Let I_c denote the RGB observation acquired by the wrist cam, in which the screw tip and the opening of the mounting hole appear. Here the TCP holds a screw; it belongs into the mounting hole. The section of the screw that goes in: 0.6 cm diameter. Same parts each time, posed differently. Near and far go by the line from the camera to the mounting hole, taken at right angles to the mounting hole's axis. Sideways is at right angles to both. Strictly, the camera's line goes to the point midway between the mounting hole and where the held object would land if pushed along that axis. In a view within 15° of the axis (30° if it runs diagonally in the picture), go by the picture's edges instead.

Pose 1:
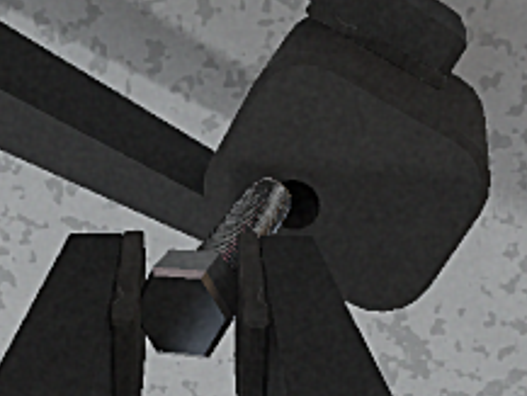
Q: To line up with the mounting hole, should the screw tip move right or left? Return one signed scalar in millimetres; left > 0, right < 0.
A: -3.1

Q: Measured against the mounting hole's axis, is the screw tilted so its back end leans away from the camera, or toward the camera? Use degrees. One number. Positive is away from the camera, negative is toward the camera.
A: 0

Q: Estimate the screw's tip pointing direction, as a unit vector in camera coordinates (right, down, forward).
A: [0.27, -0.33, 0.90]

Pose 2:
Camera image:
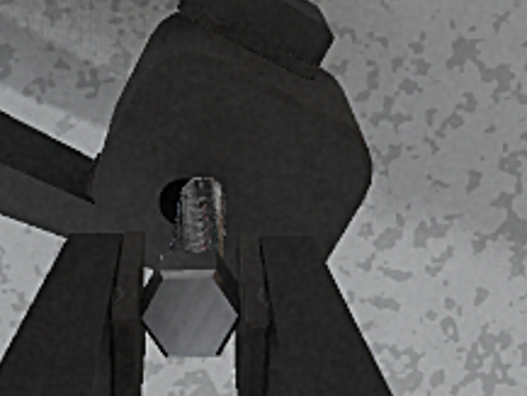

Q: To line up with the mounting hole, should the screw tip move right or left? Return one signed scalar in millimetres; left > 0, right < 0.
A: 2.4

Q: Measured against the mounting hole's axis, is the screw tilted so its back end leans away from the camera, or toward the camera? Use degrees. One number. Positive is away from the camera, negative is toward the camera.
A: -2

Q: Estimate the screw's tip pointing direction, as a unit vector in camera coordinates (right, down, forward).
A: [0.03, -0.34, 0.94]

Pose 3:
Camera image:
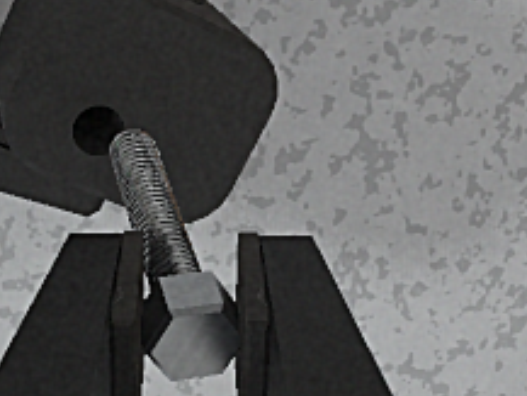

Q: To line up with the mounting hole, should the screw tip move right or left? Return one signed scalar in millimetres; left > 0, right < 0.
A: 2.9

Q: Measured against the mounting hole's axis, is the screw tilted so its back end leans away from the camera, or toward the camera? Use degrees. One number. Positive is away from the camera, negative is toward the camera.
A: 11

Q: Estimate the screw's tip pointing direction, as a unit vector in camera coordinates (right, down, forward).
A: [-0.22, -0.57, 0.79]

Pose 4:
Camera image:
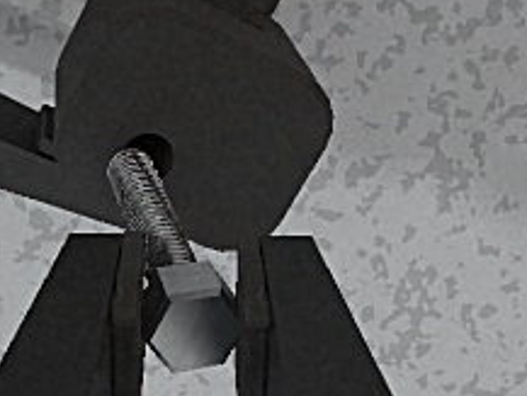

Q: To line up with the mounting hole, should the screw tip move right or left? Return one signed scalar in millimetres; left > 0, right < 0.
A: -2.5

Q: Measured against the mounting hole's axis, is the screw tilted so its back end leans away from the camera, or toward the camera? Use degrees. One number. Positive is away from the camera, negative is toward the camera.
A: 4

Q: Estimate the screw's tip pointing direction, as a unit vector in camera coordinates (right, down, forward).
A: [-0.23, -0.48, 0.85]
